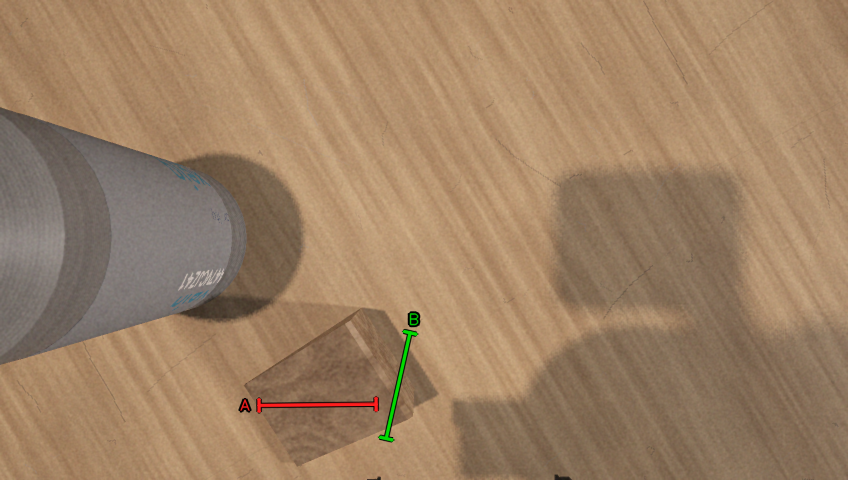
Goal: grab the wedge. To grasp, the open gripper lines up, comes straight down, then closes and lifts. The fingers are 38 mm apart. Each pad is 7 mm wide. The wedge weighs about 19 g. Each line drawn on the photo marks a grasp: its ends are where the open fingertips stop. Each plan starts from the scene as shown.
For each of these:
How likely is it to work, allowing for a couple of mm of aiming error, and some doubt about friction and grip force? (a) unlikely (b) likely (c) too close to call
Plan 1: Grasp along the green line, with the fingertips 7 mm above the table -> a
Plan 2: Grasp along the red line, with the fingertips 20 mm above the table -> a
